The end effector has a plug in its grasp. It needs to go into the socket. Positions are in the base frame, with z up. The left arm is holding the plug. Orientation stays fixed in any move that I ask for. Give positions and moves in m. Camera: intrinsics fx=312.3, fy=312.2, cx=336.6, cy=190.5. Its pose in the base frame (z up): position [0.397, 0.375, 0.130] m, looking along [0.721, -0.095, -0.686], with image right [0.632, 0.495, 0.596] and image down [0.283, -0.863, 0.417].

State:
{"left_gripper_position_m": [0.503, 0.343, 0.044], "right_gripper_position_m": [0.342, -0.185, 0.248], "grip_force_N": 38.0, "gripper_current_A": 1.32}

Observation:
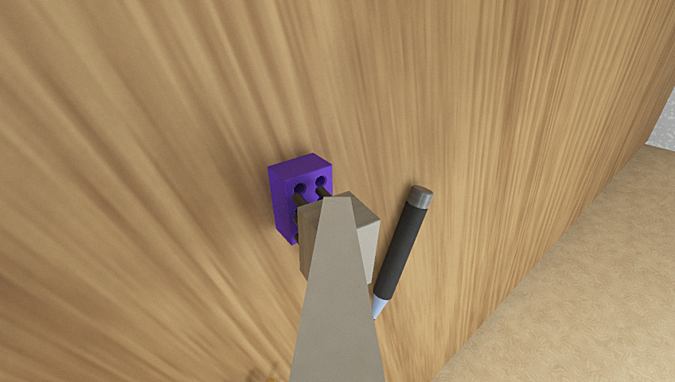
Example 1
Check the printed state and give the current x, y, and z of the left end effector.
[0.503, 0.343, 0.044]
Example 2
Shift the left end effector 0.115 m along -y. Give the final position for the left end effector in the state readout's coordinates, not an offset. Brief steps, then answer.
Now at [0.503, 0.343, 0.044]
Move by [0.000, -0.115, 0.000]
x: 0.503 + 0.000 = 0.503
y: 0.343 - 0.115 = 0.228
z: 0.044 + 0.000 = 0.044
Final answer: [0.503, 0.228, 0.044]
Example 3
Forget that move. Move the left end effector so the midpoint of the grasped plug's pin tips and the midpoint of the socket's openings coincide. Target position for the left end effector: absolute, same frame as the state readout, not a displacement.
[0.506, 0.346, 0.040]
